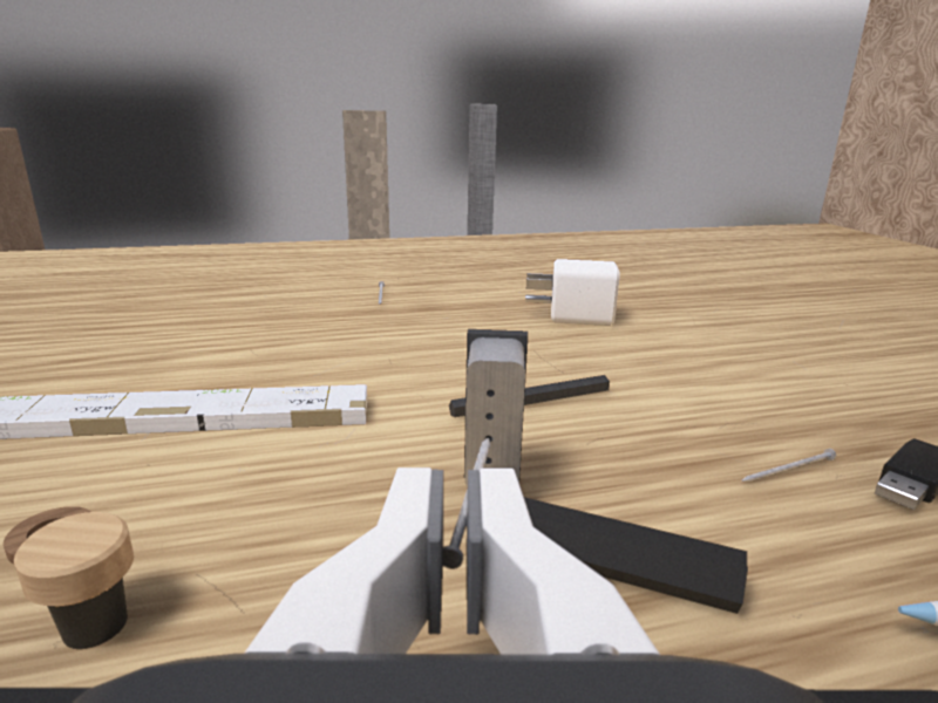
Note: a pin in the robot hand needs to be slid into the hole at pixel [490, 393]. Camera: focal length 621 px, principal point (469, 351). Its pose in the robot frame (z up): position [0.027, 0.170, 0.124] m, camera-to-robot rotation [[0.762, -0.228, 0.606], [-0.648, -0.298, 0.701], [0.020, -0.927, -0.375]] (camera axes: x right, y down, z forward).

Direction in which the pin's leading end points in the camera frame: [0.18, -0.35, 0.92]
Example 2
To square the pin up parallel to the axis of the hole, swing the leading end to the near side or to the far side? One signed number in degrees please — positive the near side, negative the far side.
1
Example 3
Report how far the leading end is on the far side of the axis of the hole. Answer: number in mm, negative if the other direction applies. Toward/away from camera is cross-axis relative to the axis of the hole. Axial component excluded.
-3.1
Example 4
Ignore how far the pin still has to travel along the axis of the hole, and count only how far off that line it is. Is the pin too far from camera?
No
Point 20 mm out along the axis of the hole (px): (488, 425)
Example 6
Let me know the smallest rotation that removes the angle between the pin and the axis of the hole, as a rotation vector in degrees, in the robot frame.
[1, -1, 7]
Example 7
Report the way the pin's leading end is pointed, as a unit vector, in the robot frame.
[0.77, 0.64, -0.02]
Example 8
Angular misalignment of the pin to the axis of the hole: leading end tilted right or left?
Right
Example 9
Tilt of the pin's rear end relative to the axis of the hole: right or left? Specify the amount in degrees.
Left, 7 degrees
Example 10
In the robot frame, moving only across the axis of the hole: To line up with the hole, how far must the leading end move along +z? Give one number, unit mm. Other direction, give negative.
-3.1
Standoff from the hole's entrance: 32.4 mm
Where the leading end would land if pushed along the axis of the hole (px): (490, 383)
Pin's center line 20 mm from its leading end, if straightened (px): (485, 484)
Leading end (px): (487, 438)
